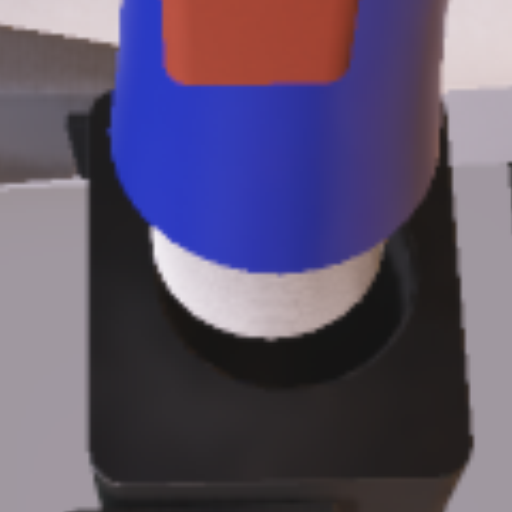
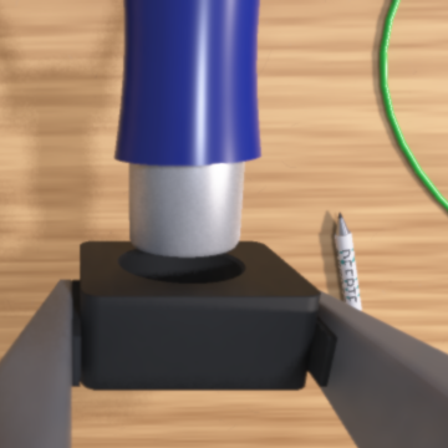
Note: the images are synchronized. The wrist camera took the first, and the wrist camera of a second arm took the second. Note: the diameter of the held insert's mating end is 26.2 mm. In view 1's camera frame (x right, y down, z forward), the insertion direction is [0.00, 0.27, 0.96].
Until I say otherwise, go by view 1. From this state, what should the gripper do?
Tilt the held insert's tail end 2° toward the viewer, pivoting on its leading end. Shift the held insert 2 mm to the right. Then guide it straight in.
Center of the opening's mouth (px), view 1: [286, 268]
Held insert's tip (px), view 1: [267, 240]
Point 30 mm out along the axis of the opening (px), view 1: [302, 116]
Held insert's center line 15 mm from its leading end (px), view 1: [272, 161]
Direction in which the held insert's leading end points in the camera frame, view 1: [0.00, 0.31, 0.95]
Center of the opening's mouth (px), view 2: [180, 262]
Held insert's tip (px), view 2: [183, 241]
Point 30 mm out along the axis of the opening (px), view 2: [189, 139]
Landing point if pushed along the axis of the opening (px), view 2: [181, 265]
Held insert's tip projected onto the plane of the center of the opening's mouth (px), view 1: [265, 267]
